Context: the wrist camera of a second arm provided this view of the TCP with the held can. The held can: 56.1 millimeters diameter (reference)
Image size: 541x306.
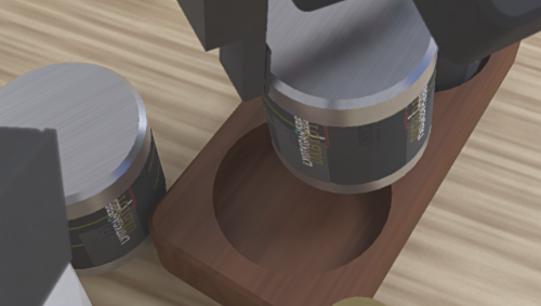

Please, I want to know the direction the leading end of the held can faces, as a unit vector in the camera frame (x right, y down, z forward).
[0.04, 0.57, 0.82]

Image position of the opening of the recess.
[302, 189]

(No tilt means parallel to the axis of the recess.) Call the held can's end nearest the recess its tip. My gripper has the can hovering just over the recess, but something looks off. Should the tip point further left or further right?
Further left.

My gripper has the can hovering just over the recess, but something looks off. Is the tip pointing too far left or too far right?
Too far right.

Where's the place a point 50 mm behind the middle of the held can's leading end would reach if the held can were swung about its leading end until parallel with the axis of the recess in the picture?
[357, 33]

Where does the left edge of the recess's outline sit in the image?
[213, 187]

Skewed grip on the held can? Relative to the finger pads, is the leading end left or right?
right

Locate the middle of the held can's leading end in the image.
[350, 123]

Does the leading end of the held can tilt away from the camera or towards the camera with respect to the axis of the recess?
away

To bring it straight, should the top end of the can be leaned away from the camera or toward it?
Lean it 2 degrees away from the camera.

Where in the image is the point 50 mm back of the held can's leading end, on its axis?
[344, 38]

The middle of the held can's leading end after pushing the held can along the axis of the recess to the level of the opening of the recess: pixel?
[348, 147]

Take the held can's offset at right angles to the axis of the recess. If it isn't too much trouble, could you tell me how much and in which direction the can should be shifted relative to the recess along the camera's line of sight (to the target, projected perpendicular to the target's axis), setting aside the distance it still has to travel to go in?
17.9 mm toward the camera

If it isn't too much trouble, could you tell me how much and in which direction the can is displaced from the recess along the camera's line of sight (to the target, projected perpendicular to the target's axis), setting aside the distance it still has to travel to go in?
17.9 mm away from the camera
